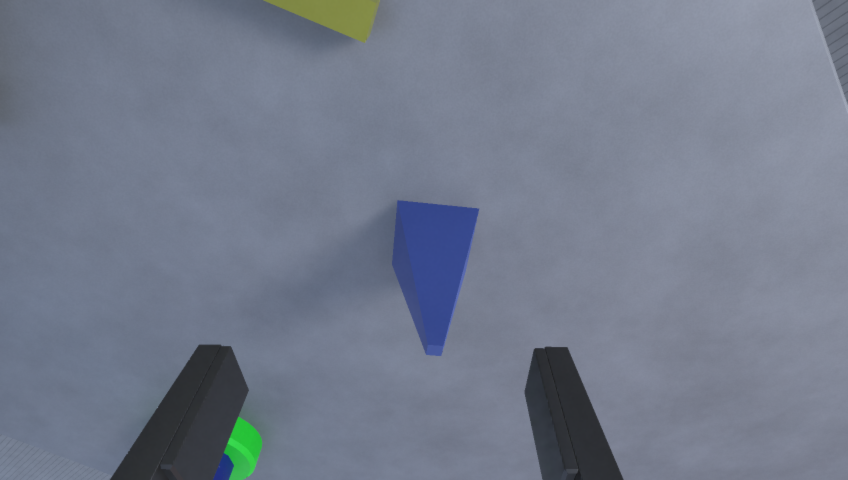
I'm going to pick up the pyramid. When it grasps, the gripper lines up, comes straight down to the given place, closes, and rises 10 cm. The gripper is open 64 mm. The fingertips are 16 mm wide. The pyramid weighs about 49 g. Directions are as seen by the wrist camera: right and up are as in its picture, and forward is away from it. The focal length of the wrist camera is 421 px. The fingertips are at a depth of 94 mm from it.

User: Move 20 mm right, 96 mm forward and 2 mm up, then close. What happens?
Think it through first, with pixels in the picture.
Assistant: Open fingertips: [378, 297] and [520, 298]
Their height above the table: 47 mm
Way in: clear.
The fingers overlap it by 30 mm from their tips.
Width at the pads: 20 mm
Once gripped, the pads press on it about 15° from head-on.
Weight: about 49 g
Center of mass: [433, 263], 0 mm horizontally from the middle of where it's gripped
The pads can hold that.
Answer: It's held firmly, and lifts cleanly.

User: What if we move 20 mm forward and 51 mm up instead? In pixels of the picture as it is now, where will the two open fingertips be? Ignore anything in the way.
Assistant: [273, 156] and [510, 156]
